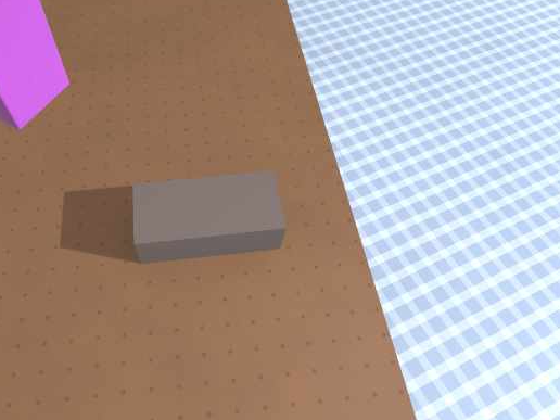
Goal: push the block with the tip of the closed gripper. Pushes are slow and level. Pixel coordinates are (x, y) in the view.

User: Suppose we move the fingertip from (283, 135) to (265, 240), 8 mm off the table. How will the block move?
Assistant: It slides, and turns clockwise by about 40° (seen from above).
